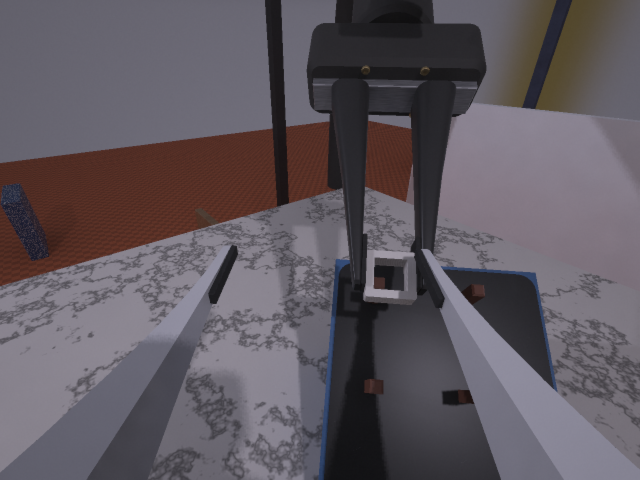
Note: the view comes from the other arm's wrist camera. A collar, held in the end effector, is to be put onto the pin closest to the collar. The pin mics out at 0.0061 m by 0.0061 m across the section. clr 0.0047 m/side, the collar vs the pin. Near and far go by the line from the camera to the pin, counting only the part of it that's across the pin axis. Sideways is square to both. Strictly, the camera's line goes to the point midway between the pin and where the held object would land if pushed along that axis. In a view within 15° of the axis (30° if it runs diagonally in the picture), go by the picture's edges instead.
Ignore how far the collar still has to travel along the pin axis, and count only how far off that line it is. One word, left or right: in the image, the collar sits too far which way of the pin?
right
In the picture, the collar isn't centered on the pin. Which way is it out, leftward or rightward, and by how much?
Rightward, 4 mm
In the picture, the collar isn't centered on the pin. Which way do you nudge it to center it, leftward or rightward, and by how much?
Leftward, 4 mm
